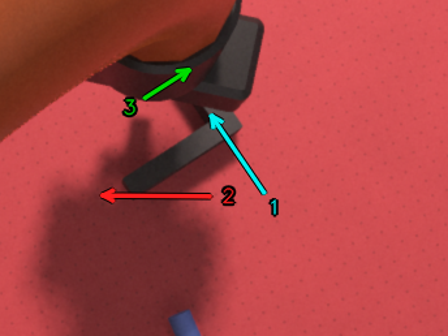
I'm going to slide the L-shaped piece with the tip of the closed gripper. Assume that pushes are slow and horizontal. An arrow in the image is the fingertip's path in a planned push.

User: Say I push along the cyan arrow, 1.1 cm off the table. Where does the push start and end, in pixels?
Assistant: From (264, 192) to (211, 115)

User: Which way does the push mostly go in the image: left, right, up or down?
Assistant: up

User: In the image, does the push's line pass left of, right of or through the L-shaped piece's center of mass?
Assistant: Right of it

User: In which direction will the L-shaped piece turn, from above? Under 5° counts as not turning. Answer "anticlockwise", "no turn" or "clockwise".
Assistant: anticlockwise
